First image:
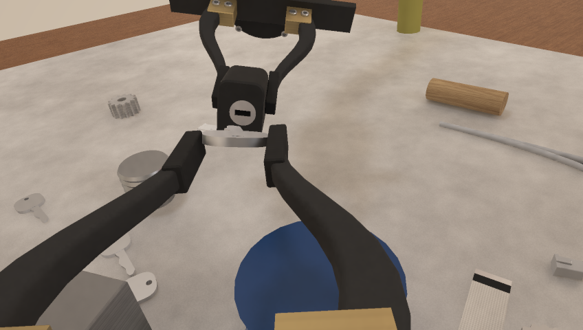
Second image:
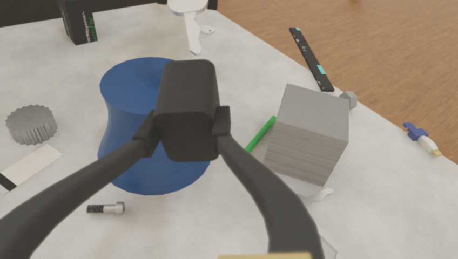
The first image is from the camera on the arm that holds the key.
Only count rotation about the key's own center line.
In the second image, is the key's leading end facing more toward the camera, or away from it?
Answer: toward
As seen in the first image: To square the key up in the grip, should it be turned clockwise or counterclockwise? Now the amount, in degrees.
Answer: 7° counterclockwise
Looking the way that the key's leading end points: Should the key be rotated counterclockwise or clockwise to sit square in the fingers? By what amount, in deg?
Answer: 7° counterclockwise
